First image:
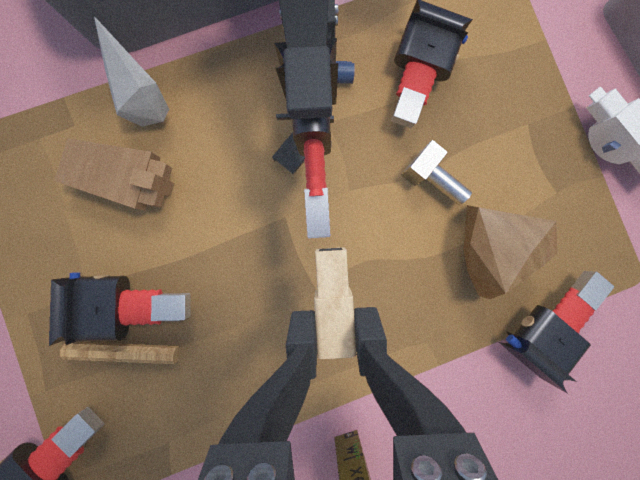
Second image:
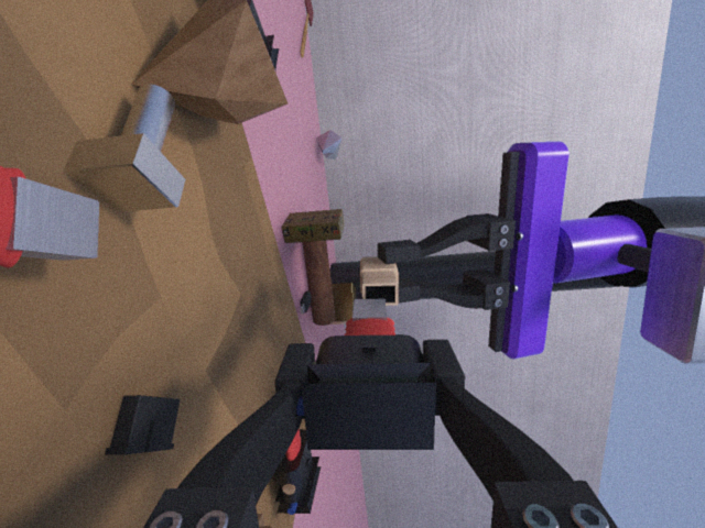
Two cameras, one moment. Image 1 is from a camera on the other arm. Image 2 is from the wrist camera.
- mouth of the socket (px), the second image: (380, 294)
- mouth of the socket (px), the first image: (330, 249)
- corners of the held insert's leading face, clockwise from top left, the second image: (355, 299), (384, 298), (384, 315), (356, 315)
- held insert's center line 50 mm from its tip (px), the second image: (369, 367)
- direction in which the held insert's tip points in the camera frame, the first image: [0.06, 1.00, -0.01]
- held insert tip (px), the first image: (319, 237)

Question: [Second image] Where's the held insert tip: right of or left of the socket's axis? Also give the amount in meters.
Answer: left, 0.006 m

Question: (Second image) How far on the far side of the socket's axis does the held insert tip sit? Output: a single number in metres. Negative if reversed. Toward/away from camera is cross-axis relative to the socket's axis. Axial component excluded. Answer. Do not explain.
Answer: 0.004

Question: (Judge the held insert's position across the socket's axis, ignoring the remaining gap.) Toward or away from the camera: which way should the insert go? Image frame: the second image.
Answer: Toward the camera
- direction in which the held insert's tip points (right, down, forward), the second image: [0.04, -0.29, 0.96]
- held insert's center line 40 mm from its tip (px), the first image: (313, 145)
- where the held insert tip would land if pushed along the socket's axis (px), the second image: (370, 302)
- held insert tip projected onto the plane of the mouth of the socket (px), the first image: (320, 249)
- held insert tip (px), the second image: (370, 307)
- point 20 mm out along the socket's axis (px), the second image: (382, 311)

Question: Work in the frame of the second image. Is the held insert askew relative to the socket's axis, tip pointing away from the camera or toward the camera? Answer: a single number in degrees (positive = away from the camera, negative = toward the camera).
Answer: 0
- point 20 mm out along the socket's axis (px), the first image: (327, 201)

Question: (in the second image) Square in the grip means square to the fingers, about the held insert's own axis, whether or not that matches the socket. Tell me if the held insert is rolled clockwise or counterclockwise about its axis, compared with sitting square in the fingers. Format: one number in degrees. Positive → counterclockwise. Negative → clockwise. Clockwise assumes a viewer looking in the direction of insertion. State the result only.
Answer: 0
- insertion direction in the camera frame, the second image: [0.02, -0.28, 0.96]

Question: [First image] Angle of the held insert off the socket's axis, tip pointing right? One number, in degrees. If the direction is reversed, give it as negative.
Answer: 0

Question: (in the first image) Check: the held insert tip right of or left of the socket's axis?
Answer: left

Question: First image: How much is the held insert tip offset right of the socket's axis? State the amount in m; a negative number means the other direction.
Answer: -0.004
